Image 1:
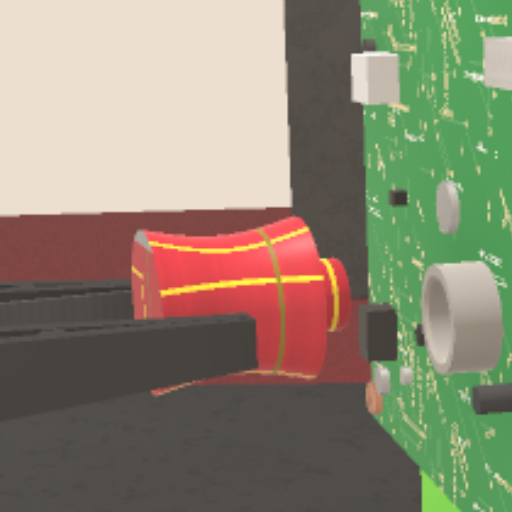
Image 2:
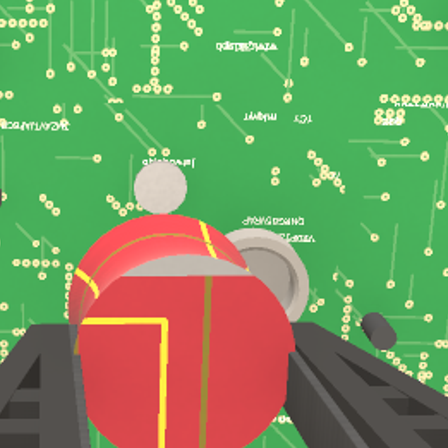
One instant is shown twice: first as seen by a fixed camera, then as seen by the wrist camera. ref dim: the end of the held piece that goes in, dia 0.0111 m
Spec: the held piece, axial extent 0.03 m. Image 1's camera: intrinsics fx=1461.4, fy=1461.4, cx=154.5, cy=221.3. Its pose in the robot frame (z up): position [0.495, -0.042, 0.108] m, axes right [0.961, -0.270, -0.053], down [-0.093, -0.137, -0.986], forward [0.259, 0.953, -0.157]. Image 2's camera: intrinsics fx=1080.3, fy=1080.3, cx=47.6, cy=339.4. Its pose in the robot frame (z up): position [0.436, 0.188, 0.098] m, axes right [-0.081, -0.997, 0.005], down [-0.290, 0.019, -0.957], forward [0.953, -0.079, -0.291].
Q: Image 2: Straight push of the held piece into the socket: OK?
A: No. Swing the held piece's rear end 5.0° left, pivoting on its tip. Move the held piece 15 mm right and 2 mm down in the image. Then guide it straight in.

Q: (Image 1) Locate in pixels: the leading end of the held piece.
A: [339, 293]

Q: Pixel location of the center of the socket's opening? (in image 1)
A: [437, 319]

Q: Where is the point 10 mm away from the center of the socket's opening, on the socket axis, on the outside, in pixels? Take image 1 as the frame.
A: [369, 324]

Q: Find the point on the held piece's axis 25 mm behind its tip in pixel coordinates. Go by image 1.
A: [179, 309]

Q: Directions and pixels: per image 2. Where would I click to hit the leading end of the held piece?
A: [156, 295]

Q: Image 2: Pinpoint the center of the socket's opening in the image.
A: [254, 289]

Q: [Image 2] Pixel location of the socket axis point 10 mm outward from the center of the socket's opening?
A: [262, 307]

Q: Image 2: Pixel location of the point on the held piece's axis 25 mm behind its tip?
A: [178, 350]

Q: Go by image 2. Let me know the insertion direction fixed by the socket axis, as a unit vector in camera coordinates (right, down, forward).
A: [0.08, -0.29, 0.95]

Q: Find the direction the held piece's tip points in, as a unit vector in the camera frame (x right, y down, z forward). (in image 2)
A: [-0.01, -0.29, 0.96]

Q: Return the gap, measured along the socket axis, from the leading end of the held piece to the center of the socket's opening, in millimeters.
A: 11 mm

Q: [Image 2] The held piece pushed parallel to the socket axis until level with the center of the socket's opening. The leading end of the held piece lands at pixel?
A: [155, 276]

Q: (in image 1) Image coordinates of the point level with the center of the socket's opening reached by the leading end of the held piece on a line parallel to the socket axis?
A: [408, 288]

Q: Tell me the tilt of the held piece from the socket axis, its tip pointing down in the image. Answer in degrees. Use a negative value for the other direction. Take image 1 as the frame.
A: -1.3
